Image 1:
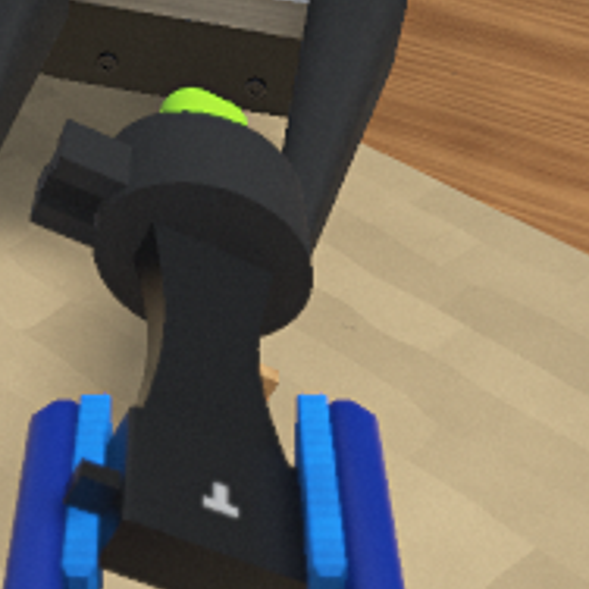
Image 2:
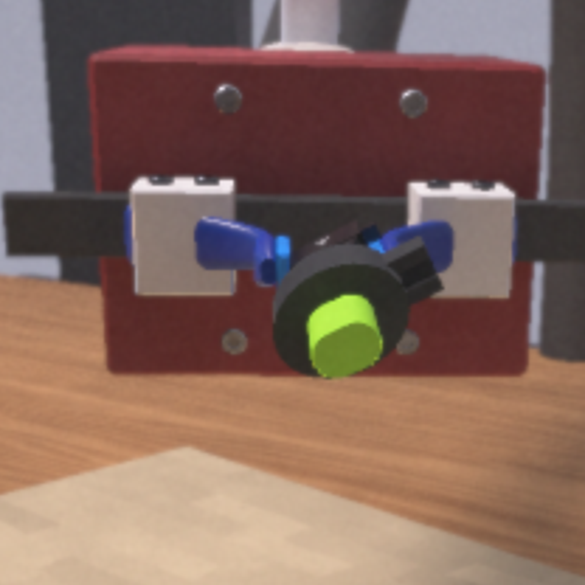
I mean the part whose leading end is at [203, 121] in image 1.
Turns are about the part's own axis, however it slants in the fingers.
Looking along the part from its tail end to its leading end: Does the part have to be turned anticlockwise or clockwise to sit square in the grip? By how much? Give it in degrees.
Anticlockwise, 27°
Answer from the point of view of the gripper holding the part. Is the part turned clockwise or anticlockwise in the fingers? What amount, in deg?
Clockwise, 27°
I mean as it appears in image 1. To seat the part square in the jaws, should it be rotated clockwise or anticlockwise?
Anticlockwise
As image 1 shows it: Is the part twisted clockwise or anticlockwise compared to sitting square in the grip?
Clockwise
